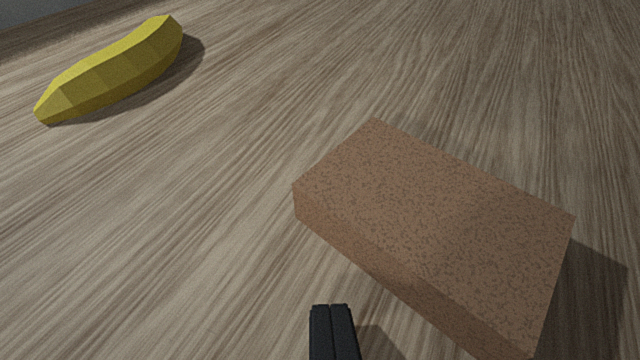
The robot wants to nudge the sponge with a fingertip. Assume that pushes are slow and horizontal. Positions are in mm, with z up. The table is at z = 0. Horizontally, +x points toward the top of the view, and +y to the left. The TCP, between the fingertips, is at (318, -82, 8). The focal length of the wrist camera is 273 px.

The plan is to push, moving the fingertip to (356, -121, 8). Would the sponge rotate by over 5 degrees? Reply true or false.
false

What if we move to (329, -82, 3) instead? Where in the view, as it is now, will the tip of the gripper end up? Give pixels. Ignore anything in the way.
(328, 291)
